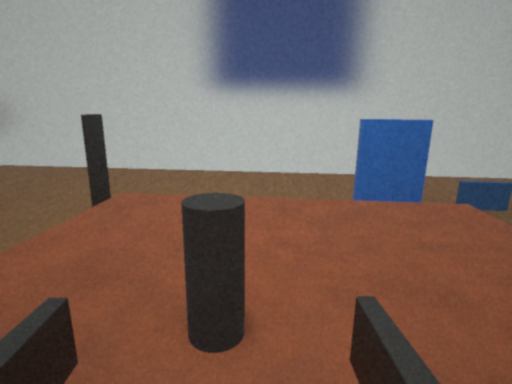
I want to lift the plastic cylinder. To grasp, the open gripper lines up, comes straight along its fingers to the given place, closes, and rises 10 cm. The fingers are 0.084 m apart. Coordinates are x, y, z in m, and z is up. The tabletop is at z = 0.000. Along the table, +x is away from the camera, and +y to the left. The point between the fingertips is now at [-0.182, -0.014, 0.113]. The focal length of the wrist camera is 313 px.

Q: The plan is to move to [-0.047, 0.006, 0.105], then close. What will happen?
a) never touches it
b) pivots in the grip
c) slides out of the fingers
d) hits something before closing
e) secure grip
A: e
